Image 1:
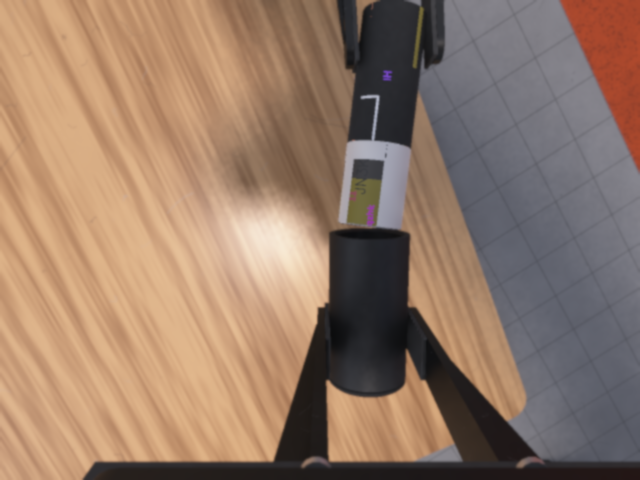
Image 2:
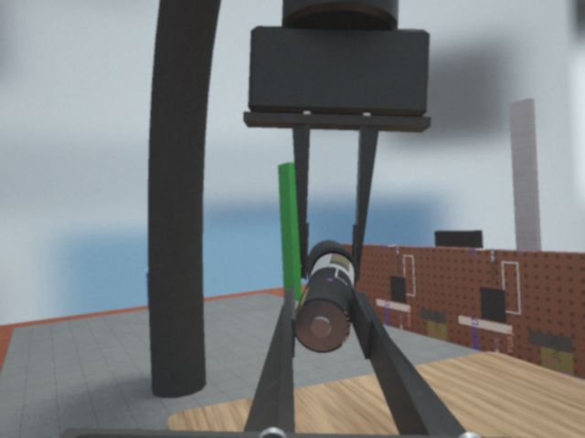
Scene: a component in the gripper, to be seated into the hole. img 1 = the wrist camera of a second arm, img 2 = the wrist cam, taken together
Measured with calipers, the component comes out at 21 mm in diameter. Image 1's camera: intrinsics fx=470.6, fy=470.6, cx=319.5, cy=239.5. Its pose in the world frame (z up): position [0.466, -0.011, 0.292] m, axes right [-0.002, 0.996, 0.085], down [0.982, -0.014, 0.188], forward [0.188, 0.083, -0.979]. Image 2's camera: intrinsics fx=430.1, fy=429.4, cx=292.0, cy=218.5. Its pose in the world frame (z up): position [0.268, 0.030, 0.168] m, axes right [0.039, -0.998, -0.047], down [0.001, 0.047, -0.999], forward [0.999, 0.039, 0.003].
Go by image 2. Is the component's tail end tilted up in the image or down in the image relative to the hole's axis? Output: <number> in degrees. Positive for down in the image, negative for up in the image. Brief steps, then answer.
Leading end at (333, 273)
50 mm back along its center line: (325, 306)
If it were straight, that would be at (340, 291)
The difference has a component of 15.5 px down in the image
At about 2.47 px/mm, that's 15.5 / 2.47 = 6.3 mm
Its tail end leans asin(6.3 / 50) = 7° that way, so its leading end points up in the image
Final answer: +7
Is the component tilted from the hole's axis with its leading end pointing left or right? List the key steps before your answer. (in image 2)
Leading end at (333, 273)
50 mm back along its center line: (325, 306)
If it were straight, that would be at (340, 291)
The difference has a component of 15.0 px left
At about 2.5 px/mm, that's 15.0 / 2.5 = 6.0 mm
Its tail end leans asin(6.0 / 50) = 7° that way, so its leading end points right
Final answer: Right
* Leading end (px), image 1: (369, 226)
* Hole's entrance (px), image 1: (369, 233)
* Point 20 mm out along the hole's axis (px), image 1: (370, 172)
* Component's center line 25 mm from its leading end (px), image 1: (378, 151)
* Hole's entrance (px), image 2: (333, 272)
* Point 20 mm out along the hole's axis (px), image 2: (335, 278)
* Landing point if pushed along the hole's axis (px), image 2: (333, 272)
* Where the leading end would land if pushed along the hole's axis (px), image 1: (368, 233)
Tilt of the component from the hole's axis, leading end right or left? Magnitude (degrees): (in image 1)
6° left
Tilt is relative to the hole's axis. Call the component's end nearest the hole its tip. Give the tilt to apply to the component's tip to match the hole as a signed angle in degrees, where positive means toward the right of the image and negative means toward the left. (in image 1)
+6°
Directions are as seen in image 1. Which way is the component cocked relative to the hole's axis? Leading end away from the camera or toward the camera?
Toward
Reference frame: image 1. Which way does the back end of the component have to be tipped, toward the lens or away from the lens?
Toward the lens
